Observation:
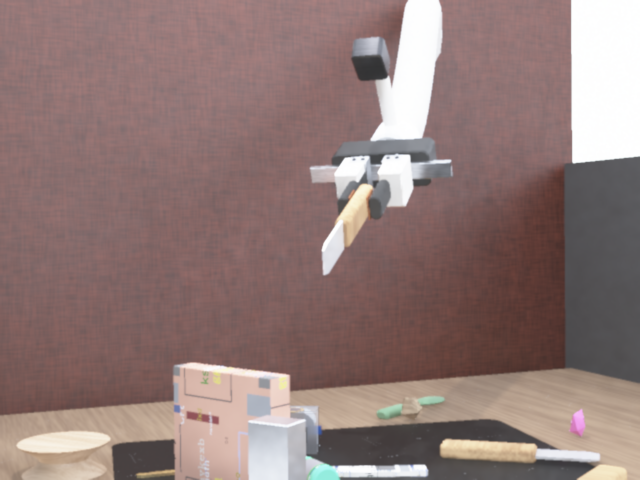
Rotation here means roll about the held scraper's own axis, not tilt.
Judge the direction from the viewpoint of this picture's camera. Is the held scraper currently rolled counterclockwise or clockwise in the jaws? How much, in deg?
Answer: Clockwise, 5°
